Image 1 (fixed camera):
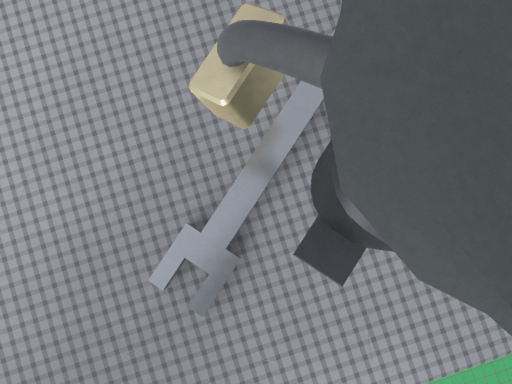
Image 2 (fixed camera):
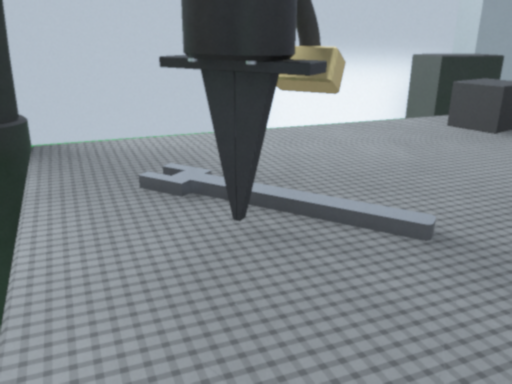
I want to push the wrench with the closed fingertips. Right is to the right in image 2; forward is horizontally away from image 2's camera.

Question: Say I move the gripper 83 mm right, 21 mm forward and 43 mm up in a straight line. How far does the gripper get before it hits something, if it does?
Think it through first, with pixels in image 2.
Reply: Path of the gripper's tip: (239, 219) to (377, 141)
Height above the table: 6 mm to 49 mm
Nothing is in the way.
Answer: All the way
